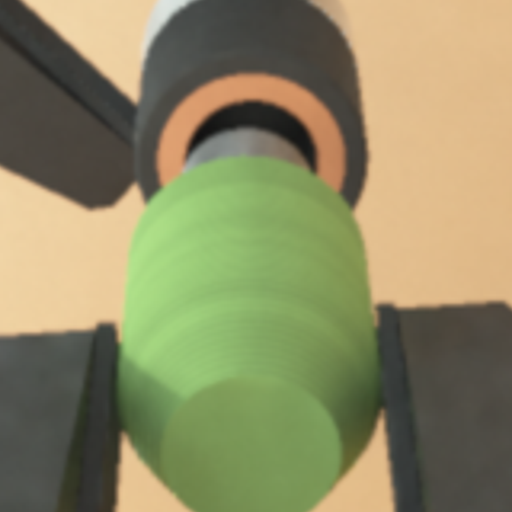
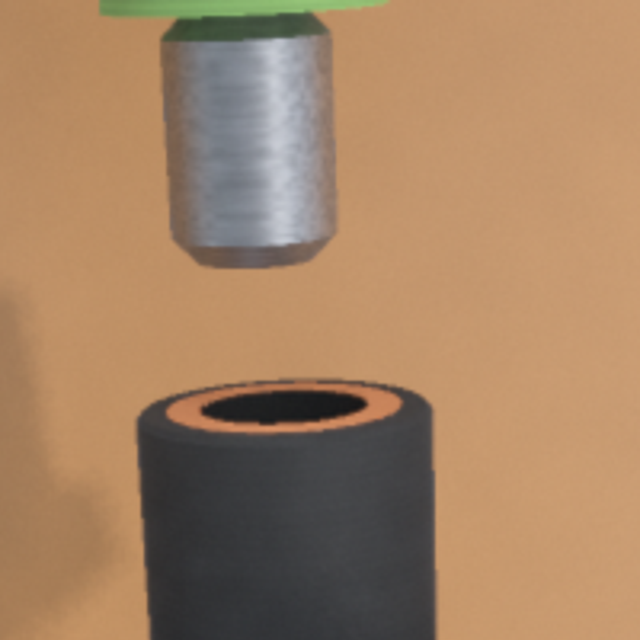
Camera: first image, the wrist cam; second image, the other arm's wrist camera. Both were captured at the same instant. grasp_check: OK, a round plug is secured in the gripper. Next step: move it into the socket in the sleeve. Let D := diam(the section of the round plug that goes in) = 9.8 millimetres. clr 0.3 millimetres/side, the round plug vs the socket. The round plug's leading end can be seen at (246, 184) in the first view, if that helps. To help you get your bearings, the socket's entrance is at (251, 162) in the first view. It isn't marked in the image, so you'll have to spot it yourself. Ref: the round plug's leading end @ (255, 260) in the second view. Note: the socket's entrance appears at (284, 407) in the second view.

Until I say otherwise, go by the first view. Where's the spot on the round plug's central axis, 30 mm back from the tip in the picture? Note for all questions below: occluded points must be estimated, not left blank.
(249, 378)
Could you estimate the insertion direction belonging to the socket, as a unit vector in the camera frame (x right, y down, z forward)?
[-0.02, -0.51, 0.86]
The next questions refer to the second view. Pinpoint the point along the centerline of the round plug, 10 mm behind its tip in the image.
(247, 82)
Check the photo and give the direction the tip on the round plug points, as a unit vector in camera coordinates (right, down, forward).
[0.04, 0.92, 0.38]
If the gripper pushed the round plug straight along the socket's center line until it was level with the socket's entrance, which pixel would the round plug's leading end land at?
(262, 414)
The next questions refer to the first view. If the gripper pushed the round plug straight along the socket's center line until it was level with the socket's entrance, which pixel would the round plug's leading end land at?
(245, 136)
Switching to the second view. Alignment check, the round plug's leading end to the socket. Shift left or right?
Right
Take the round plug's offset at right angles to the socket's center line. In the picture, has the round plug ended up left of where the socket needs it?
Yes
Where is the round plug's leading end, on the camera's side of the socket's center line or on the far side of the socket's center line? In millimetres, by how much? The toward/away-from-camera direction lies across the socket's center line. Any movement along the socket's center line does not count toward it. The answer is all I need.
Camera's side, 2 mm
